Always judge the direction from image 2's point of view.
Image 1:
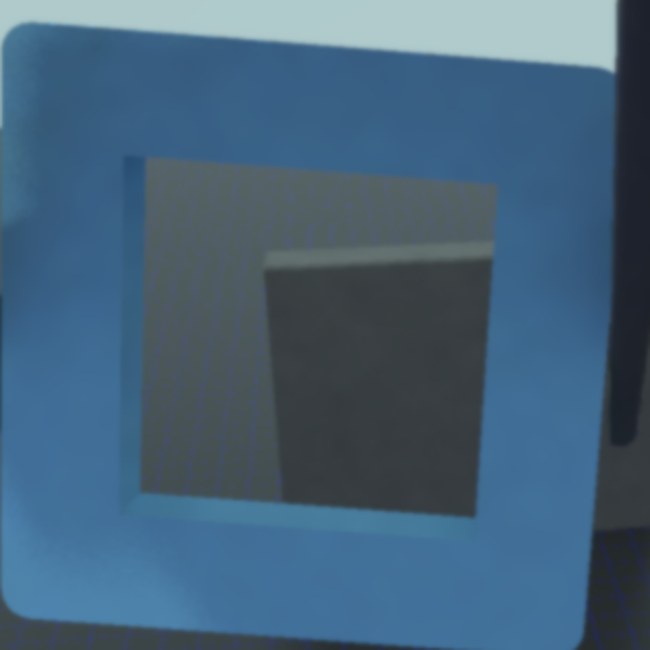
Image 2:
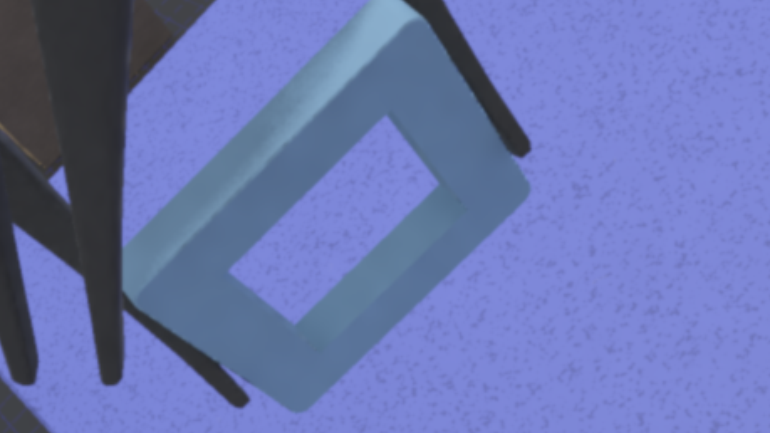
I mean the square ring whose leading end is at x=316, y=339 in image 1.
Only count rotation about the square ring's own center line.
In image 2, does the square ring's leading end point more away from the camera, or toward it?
toward
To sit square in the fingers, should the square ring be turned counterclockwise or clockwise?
clockwise
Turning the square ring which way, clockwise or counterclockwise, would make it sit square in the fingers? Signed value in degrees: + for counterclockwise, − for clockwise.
-4.5
